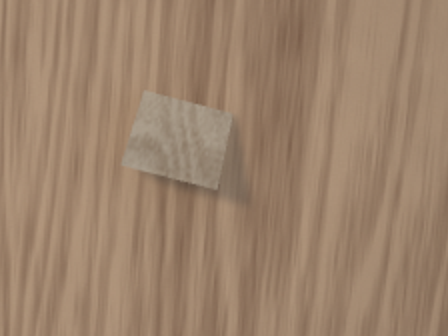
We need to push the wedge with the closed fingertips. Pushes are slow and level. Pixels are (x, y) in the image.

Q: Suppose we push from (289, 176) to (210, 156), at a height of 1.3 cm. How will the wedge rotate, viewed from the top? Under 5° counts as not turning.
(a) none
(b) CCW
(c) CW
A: a
